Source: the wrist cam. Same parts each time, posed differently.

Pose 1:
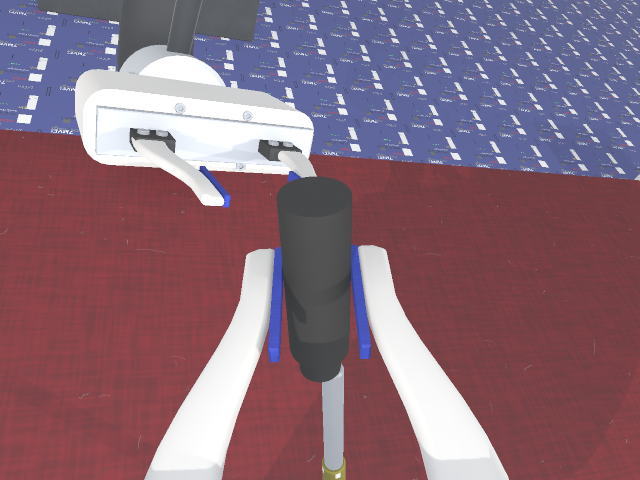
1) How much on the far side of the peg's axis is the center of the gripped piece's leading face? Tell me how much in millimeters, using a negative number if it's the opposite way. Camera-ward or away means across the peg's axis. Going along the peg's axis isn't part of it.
-2
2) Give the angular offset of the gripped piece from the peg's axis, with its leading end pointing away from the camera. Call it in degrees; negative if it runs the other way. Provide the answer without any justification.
0

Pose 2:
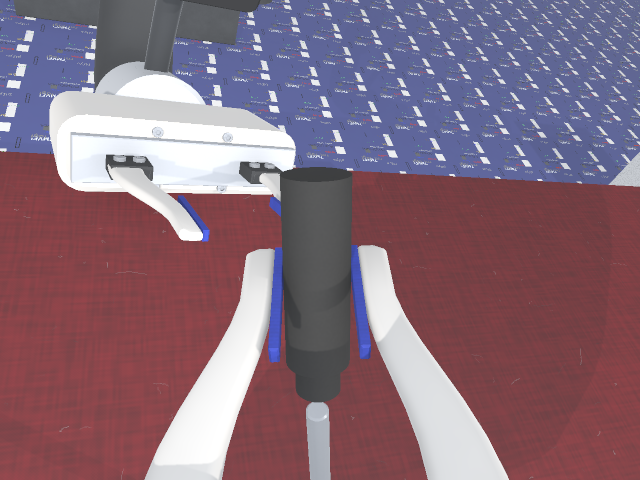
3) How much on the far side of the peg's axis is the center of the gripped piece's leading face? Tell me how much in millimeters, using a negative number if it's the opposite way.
-3
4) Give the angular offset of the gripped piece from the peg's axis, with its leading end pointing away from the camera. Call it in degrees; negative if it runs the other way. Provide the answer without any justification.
-18

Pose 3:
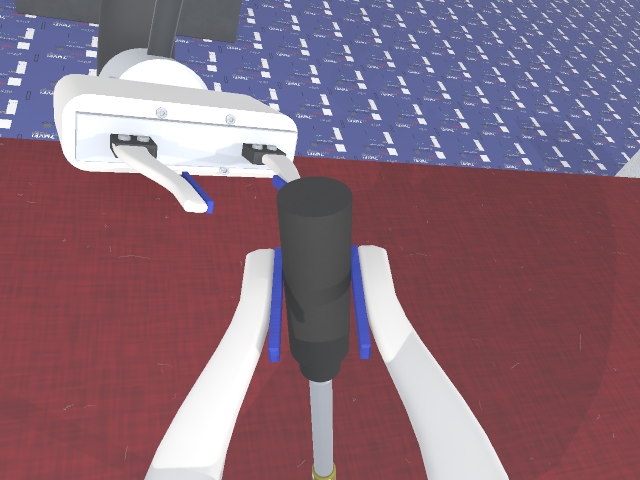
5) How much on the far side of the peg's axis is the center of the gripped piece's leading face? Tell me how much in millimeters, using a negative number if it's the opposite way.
0
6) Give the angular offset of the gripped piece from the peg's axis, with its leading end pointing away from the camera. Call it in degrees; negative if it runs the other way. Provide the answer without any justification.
0

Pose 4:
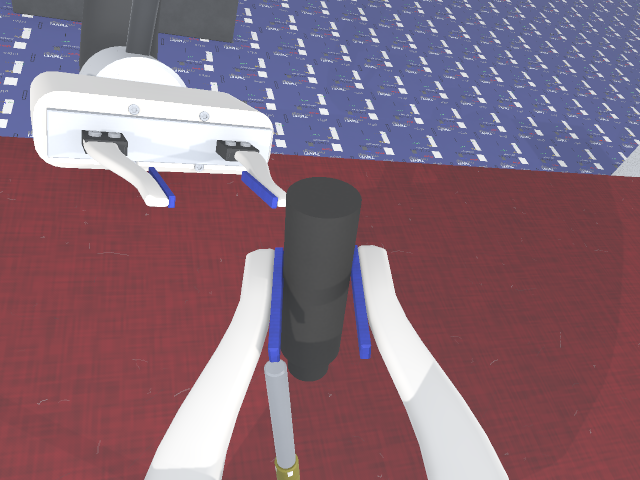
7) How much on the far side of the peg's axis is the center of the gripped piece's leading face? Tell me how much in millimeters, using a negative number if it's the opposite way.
-4
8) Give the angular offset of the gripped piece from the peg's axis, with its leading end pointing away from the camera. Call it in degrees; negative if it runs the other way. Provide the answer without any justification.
1

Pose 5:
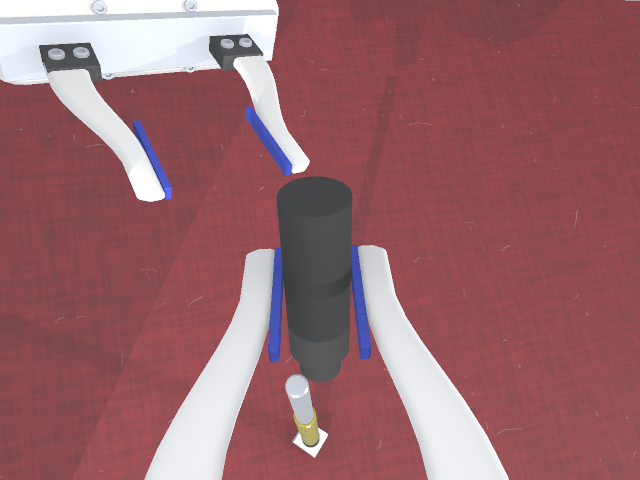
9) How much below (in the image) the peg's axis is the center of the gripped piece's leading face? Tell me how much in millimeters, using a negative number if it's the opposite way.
-5
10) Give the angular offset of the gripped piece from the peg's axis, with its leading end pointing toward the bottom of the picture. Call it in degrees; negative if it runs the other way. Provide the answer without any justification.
25

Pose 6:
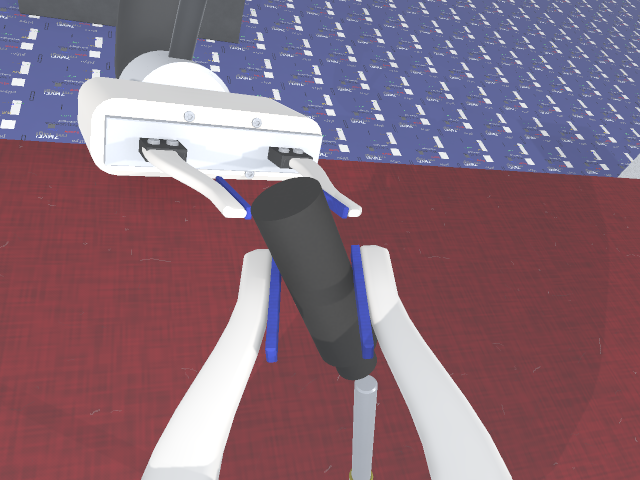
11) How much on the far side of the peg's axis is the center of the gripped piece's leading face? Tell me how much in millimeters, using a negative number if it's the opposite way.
1

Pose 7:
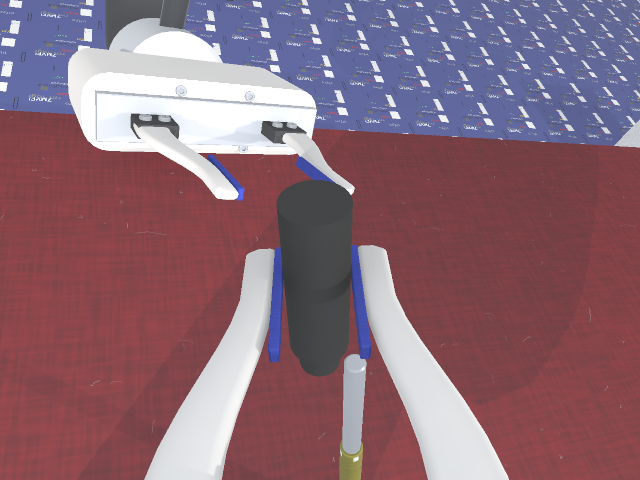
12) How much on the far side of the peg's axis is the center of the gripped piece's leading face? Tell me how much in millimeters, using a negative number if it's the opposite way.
-2
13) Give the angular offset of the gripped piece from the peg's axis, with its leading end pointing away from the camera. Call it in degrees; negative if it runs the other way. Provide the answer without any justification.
0
